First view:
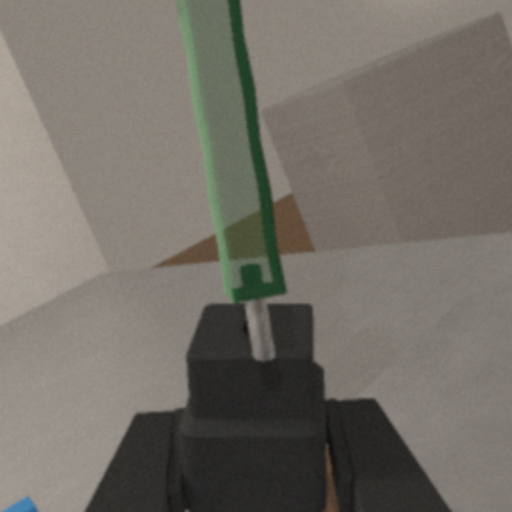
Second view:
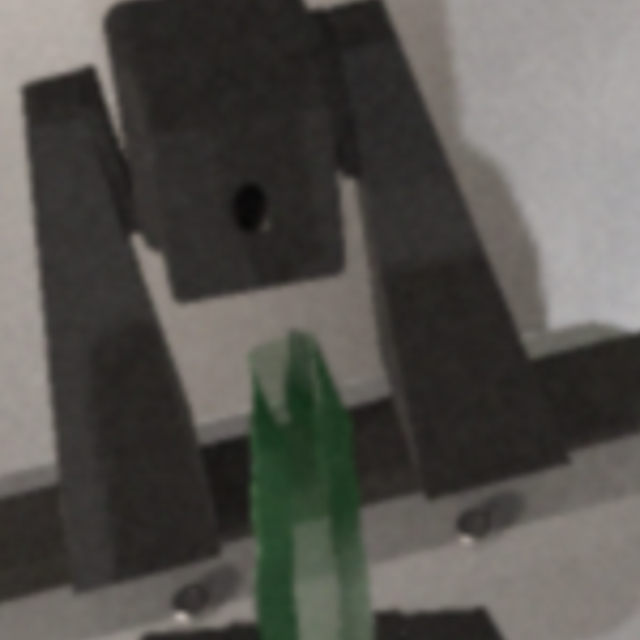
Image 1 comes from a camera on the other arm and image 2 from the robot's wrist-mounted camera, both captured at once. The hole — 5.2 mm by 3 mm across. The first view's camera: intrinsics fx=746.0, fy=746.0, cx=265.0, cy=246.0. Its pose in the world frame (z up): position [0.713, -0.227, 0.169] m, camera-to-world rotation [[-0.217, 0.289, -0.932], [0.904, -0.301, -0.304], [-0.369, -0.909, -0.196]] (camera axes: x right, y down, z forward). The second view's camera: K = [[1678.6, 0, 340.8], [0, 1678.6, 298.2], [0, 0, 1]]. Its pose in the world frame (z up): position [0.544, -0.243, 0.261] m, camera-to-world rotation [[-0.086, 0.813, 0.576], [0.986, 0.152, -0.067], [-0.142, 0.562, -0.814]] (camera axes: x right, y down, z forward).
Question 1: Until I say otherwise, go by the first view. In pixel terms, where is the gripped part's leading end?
(264, 356)

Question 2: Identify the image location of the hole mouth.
(253, 326)

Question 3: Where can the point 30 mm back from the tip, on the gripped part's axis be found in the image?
(222, 95)

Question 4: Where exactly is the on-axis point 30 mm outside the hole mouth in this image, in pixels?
(244, 101)

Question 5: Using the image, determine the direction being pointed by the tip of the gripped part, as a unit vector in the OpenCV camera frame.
[0.16, 0.98, 0.10]

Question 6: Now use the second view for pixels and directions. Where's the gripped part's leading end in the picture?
(297, 347)

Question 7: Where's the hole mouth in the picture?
(251, 209)

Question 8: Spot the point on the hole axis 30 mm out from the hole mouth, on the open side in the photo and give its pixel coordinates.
(320, 433)

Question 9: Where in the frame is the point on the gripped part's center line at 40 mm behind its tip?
(317, 623)

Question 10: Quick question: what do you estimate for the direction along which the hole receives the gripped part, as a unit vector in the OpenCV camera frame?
[-0.21, -0.58, 0.79]

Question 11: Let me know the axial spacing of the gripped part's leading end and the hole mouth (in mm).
2.3 mm

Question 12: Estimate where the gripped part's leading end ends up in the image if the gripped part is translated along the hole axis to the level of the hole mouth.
(292, 332)

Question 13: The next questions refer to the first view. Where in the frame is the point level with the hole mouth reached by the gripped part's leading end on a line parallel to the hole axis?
(265, 374)

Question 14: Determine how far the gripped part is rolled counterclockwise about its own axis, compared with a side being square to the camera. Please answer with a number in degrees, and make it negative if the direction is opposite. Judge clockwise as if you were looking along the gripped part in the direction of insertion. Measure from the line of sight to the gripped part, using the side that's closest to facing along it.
8.0

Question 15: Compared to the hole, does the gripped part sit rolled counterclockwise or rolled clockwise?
Counterclockwise

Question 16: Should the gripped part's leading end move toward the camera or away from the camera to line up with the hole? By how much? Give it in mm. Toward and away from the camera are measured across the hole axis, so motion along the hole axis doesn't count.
Away, 14.3 mm

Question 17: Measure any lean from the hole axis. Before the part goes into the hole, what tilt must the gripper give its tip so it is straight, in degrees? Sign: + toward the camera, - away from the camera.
-10.8°

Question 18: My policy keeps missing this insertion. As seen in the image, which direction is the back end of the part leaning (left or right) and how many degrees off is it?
Left, 6.9 degrees

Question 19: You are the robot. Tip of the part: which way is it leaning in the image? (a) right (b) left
a
